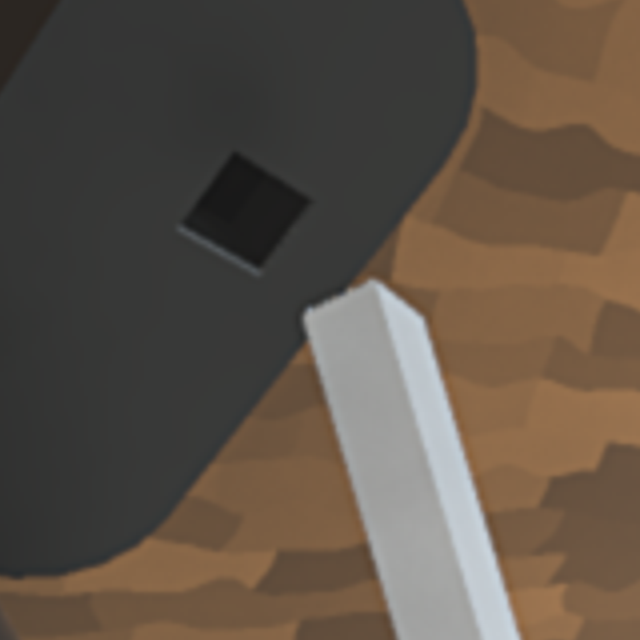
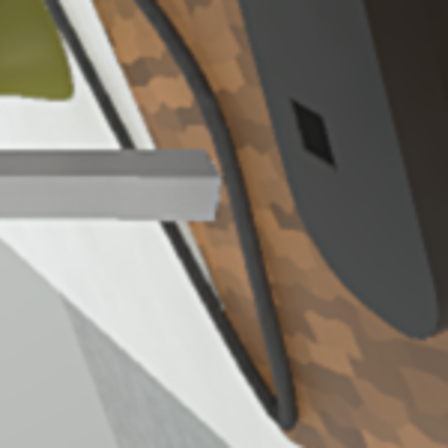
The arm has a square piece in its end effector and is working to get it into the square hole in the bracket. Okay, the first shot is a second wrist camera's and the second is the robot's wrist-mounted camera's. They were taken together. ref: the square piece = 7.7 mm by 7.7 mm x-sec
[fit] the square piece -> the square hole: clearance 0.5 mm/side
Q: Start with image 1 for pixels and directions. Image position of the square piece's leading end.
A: [362, 312]

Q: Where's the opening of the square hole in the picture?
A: [247, 215]

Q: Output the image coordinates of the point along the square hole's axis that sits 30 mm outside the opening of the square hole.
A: [380, 431]

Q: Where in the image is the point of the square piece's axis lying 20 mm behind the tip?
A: [422, 513]

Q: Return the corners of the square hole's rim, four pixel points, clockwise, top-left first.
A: [235, 153], [312, 202], [259, 272], [180, 228]

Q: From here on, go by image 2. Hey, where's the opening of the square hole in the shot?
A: [312, 133]

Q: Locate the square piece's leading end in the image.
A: [211, 184]

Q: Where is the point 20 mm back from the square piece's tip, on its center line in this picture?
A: [80, 184]

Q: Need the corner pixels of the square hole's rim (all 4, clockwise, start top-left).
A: [289, 98], [322, 117], [336, 170], [302, 149]

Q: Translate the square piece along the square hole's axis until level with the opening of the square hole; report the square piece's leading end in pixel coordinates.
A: [307, 147]

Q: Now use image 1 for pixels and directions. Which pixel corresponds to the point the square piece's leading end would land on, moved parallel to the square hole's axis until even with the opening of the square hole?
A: [293, 202]

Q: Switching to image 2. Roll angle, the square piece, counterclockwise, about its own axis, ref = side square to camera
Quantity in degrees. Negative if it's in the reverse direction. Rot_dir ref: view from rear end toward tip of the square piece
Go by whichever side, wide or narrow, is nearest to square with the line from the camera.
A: -34

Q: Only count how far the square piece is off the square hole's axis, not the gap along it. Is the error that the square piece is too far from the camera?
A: Yes

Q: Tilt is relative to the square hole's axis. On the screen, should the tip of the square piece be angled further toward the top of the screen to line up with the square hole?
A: Yes

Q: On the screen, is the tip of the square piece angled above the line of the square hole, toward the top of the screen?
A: No

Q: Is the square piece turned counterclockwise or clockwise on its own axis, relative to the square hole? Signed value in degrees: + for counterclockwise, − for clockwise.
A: -11

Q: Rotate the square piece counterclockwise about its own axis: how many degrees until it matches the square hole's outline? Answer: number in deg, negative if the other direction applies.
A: 11
